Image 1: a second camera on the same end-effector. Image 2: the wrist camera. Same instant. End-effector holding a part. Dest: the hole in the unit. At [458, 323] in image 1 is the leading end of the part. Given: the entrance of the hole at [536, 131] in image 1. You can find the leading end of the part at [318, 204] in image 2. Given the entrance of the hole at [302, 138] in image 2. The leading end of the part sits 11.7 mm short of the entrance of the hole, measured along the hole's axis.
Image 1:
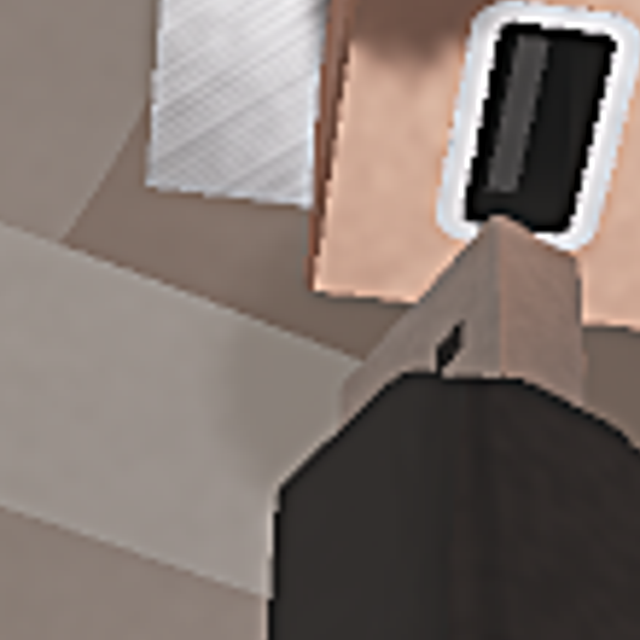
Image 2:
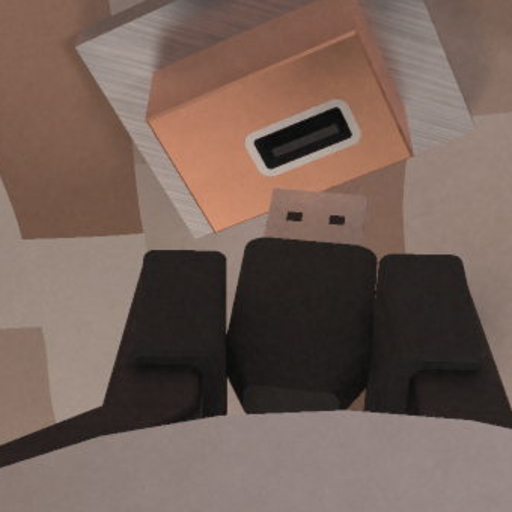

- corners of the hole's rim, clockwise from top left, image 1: [500, 18], [619, 34], [569, 235], [459, 222]
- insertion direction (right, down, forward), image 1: [-0.02, -0.81, 0.59]
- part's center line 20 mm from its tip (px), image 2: [304, 309]
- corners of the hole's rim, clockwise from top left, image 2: [251, 140], [338, 105], [353, 136], [268, 170]
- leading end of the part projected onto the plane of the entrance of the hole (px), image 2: [315, 156]
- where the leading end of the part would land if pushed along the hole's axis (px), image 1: [462, 130]
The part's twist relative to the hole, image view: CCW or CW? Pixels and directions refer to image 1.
CW
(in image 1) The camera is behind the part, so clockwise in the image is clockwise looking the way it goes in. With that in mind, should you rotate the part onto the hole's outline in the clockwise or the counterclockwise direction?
Rotate it in the counterclockwise direction.
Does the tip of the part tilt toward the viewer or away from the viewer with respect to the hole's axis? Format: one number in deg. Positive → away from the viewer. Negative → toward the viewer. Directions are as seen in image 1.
8
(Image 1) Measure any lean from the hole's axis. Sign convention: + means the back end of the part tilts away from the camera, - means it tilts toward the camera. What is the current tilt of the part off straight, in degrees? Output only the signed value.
-8
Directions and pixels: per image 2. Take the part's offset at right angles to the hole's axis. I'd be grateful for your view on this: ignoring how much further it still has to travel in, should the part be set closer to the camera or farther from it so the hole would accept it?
closer
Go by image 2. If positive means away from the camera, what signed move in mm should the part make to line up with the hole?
-3 mm
